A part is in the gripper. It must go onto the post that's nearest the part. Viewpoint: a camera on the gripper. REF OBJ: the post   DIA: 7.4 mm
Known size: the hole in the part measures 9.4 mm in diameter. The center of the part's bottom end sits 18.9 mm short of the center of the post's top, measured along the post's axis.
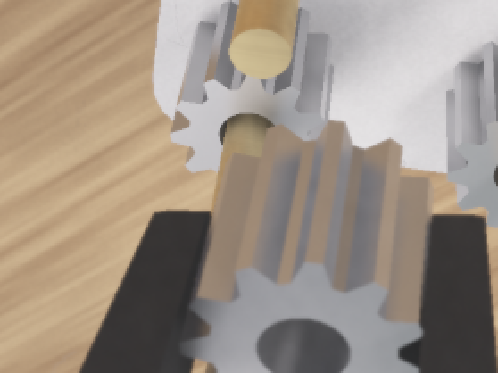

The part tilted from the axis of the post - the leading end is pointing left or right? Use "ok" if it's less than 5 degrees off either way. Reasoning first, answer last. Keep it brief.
Leading end at [327, 204]
20 mm back along its center line: [304, 342]
If it were straight, that would be at [314, 343]
The difference has a component of 9.3 px left
At about 10.07 px/mm, that's 9.3 / 10.07 = 0.9 mm
Its back end leans asin(0.9 / 20) = 3° that way, so its leading end points right
=> ok
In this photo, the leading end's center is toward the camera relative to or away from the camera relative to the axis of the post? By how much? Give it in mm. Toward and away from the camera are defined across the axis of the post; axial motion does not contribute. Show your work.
Leading end at [327, 204], post at [260, 53]
Gap along the axis ≈ 18.9 mm
Pushed straight on, it lands at [336, 98]
Its miss has a component of 35.0 px away from the camera
Scale that way ≈ 6.53 px/mm
Offset = 35.0 / 6.53 = 5.4 mm
=> Away, 5.4 mm
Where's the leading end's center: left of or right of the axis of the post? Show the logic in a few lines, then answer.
Leading end at [327, 204], post at [260, 53]
Gap along the axis ≈ 18.9 mm
Pushed straight on, it lands at [336, 98]
Its miss has a component of 81.5 px right
Scale that way ≈ 8.31 px/mm
Offset = 81.5 / 8.31 = 9.8 mm
=> Right
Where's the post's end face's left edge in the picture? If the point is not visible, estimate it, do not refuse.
[229, 50]
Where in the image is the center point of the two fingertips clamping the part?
[322, 231]
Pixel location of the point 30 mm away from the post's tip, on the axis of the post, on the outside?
[230, 230]
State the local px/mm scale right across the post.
8.4
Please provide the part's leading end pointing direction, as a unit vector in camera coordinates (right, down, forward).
[0.02, -0.54, 0.84]
